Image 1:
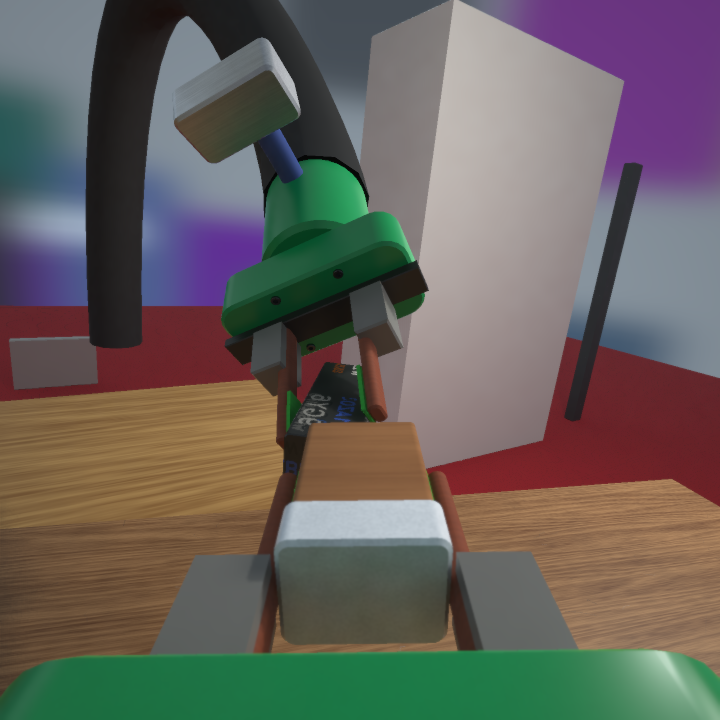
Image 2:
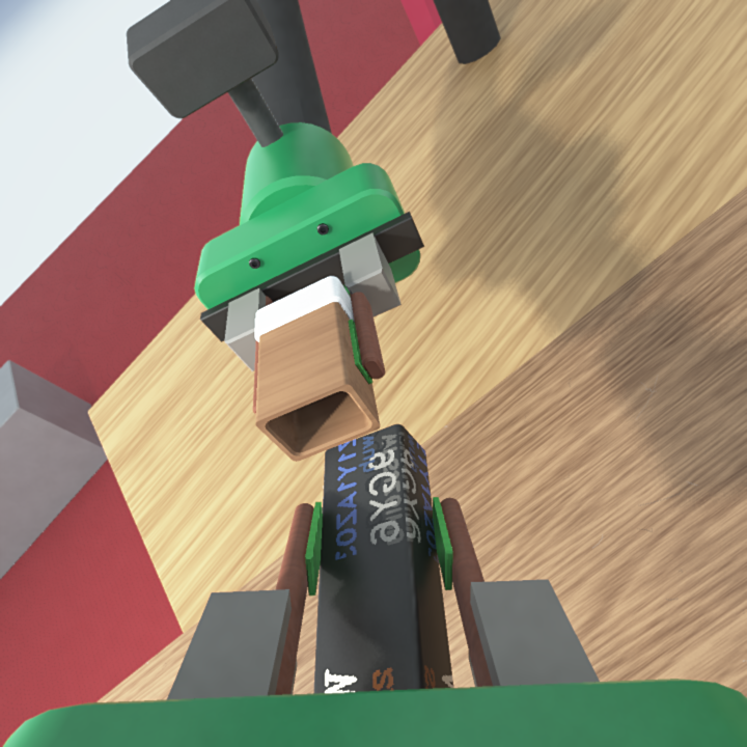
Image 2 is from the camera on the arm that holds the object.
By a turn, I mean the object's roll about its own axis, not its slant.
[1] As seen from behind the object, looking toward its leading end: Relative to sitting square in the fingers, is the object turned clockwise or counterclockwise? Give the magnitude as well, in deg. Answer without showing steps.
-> counterclockwise, 28.8°
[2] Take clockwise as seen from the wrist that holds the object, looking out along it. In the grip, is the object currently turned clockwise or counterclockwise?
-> counterclockwise
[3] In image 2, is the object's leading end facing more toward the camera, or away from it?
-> away
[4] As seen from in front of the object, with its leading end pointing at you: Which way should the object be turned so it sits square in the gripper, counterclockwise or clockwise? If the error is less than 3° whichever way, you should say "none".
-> counterclockwise
